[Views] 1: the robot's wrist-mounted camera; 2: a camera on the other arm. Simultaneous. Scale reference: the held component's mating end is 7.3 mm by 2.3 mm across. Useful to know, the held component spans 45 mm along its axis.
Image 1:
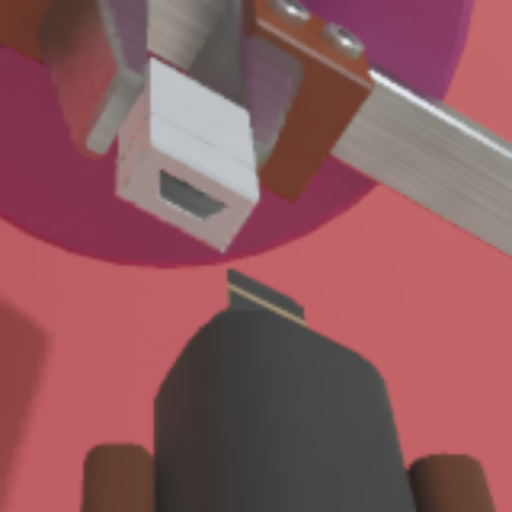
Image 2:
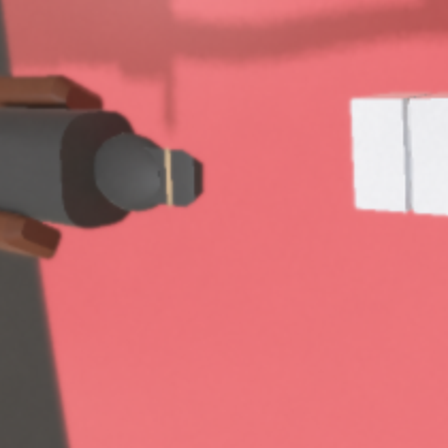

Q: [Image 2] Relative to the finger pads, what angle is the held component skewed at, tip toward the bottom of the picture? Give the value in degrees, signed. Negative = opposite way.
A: 0
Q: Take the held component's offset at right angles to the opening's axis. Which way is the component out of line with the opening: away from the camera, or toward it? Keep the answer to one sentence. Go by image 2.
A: It is out of line toward the camera.
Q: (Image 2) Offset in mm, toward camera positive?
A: 3.3 mm
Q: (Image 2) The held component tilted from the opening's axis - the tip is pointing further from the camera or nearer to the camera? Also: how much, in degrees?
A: 0°
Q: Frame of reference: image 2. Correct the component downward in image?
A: No
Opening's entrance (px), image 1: (187, 198)
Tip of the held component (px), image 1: (257, 292)
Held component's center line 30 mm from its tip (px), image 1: (280, 495)
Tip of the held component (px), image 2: (198, 178)
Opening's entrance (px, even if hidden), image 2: (367, 149)
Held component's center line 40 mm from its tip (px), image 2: (11, 160)
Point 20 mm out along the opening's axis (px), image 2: (234, 144)
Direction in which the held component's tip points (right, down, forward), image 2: [0.66, -0.05, -0.75]
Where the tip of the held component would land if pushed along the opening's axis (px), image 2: (348, 189)
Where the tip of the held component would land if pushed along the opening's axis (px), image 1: (245, 182)
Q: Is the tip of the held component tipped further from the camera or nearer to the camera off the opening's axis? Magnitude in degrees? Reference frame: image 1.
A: 0°
